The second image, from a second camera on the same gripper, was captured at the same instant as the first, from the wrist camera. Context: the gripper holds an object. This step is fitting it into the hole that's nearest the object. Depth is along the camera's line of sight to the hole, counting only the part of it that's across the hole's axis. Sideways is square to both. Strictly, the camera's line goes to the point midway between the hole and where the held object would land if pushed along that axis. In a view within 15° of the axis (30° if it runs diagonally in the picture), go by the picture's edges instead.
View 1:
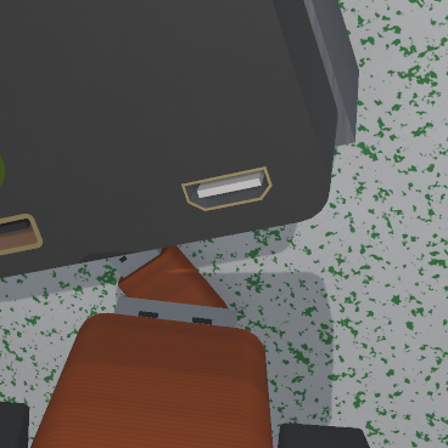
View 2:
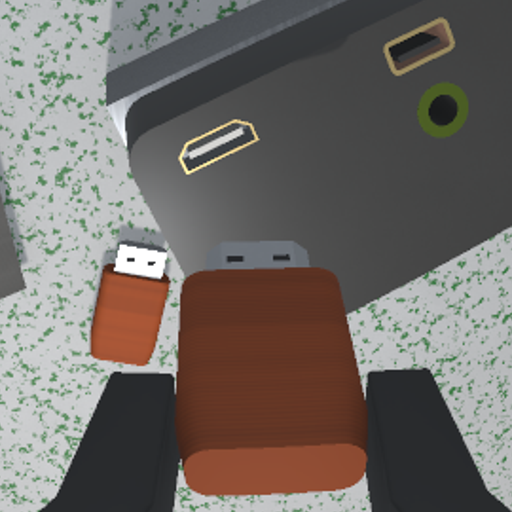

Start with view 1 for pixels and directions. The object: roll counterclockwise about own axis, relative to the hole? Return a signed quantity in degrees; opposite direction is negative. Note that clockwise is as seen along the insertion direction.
-22.4
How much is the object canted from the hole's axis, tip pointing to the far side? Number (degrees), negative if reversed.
13.8
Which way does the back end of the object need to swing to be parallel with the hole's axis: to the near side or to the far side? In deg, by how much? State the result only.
13.8° to the far side
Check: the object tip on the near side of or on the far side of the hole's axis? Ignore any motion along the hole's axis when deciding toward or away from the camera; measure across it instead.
near side
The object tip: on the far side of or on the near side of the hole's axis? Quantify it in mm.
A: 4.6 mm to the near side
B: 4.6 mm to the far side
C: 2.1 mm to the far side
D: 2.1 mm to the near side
A
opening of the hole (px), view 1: (228, 190)
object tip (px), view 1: (176, 320)
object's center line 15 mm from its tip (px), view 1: (165, 386)
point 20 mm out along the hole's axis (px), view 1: (205, 253)
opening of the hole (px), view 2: (216, 144)
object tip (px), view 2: (256, 253)
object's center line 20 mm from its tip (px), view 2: (265, 350)
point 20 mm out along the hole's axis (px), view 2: (233, 175)
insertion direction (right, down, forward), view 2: [-0.20, -0.22, 0.95]
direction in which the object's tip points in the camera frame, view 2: [-0.06, -0.42, 0.90]
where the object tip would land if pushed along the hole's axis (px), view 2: (214, 167)
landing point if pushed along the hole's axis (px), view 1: (233, 166)
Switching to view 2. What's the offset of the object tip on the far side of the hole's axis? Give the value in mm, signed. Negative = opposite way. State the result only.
4.0
